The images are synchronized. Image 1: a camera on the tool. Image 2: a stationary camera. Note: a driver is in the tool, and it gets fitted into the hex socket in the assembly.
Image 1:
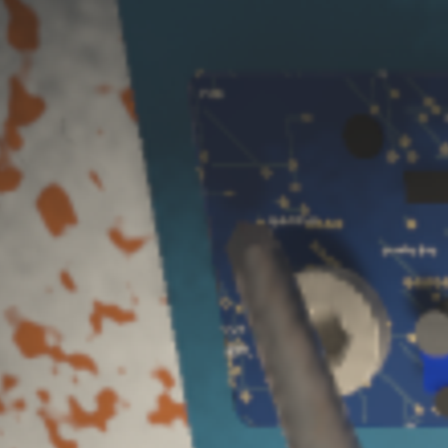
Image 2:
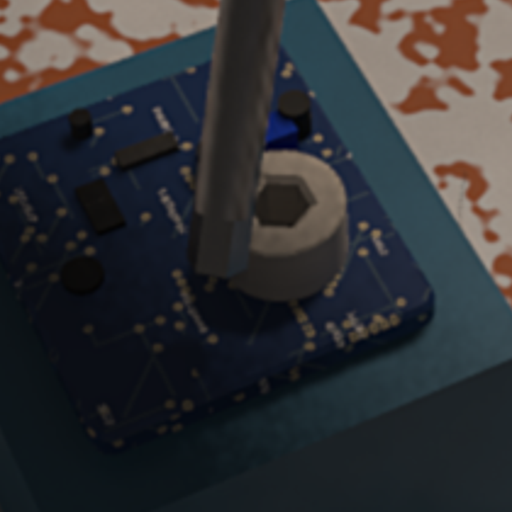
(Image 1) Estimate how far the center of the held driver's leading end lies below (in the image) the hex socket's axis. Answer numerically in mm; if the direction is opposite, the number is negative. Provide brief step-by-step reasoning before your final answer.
Tip at [254, 246], hex socket at [319, 336]
Gap along the axis ≈ 2.2 mm
Pushed straight in, it lands at [257, 246]
Its miss has a component of 91.0 px toward the top of the picture
Scale that way ≈ 6.49 px/mm
Offset = 91.0 / 6.49 = 14.0 mm
Final answer: -14.0
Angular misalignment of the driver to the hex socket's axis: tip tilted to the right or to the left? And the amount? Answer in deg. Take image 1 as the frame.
20° left
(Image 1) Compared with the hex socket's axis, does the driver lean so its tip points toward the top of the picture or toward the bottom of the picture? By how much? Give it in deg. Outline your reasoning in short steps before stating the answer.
Tip at [254, 246]
50 mm back along its center line: [309, 403]
If it were straight, that would be at [148, 269]
The difference has a component of 141.1 px toward the bottom of the picture
At about 8.13 px/mm, that's 141.1 / 8.13 = 17.4 mm
Its back end leans asin(17.4 / 50) = 20° that way, so its tip points toward the top of the picture
Final answer: 20° up
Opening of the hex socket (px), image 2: [279, 201]
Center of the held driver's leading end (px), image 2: [215, 266]
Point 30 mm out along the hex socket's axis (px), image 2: [267, 76]
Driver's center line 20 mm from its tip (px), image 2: [232, 146]
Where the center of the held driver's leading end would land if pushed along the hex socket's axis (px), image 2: [216, 275]
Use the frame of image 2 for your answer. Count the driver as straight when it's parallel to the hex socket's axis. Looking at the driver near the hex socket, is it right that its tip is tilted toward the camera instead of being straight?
Yes
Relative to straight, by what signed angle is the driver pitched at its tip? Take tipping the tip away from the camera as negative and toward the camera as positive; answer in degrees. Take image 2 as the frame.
+26°
